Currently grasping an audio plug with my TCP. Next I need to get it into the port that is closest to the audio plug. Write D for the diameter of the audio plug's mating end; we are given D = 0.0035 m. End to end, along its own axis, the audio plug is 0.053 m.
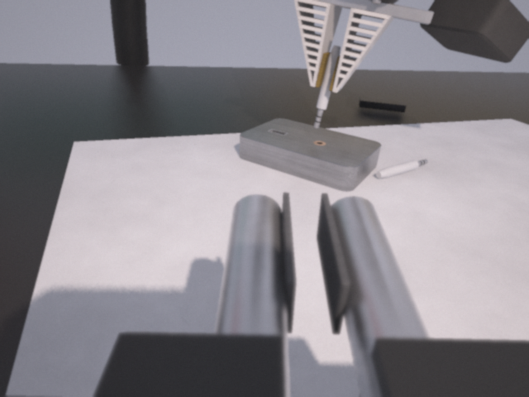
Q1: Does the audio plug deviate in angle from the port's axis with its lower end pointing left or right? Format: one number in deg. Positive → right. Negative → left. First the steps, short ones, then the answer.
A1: Lower end at (316, 127)
50 mm back along its center line: (335, 50)
If it were straight, that would be at (326, 49)
The difference has a component of 9.1 px right
At about 1.63 px/mm, that's 9.1 / 1.63 = 5.6 mm
Its upper end leans asin(5.6 / 50) = 6° that way, so its lower end points left
Answer: -6
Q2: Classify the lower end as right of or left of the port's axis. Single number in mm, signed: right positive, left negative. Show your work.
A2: Lower end at (316, 127), port at (319, 143)
Gap along the axis ≈ 9.5 mm
Pushed straight in, it lands at (314, 141)
Its miss has a component of 5.7 px left
Scale that way ≈ 1.45 px/mm
Offset = 5.7 / 1.45 = 3.9 mm
Answer: -3.9
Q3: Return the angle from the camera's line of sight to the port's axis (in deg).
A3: 70
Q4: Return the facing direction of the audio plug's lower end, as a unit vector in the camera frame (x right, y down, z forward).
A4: [-0.18, 0.87, 0.47]
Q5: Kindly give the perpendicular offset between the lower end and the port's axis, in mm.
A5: 4.9
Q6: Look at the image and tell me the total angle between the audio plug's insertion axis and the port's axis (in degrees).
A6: 7
